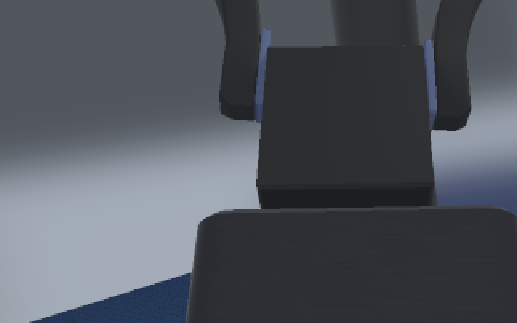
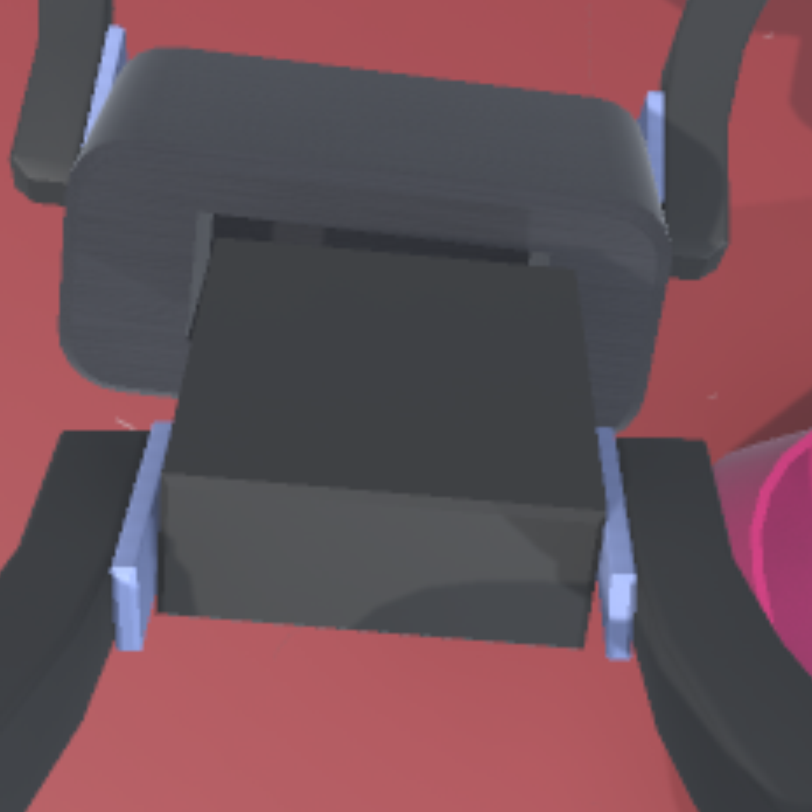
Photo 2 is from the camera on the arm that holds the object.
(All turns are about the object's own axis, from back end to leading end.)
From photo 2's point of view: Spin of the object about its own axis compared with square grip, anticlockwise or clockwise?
clockwise

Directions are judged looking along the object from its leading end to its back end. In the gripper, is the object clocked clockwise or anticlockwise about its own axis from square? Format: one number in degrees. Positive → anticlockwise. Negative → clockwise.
5

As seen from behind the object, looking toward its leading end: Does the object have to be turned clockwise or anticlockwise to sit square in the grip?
anticlockwise

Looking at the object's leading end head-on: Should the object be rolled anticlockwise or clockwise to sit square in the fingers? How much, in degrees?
5° clockwise
